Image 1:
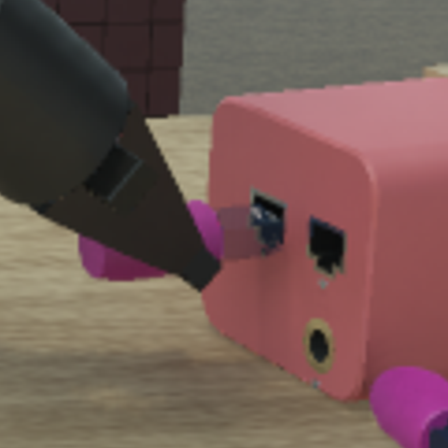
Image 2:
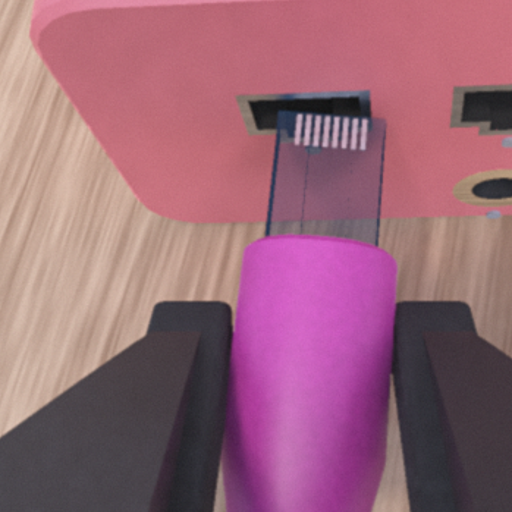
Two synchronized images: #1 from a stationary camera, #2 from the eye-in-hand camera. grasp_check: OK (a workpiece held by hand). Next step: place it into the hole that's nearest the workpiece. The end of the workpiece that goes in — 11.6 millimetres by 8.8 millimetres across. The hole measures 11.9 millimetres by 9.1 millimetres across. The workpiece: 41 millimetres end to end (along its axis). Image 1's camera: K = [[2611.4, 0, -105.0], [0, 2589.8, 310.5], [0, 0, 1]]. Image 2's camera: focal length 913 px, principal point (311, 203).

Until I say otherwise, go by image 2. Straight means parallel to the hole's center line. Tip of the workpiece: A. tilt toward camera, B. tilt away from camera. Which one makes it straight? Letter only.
B
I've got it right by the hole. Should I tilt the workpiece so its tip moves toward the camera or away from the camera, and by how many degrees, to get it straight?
Tip away from the camera, 2°
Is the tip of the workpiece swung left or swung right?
It's swung right.
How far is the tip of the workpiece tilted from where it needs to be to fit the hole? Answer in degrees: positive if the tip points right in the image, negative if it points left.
+5°
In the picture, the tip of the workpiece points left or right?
right
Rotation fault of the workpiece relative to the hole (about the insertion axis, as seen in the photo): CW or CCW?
CW
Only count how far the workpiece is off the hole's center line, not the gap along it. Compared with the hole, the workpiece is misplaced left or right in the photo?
Right
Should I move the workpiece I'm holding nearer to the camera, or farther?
I should move it nearer.
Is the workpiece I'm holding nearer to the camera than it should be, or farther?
It's farther than it should be.
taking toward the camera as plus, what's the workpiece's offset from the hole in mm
-1.6 mm
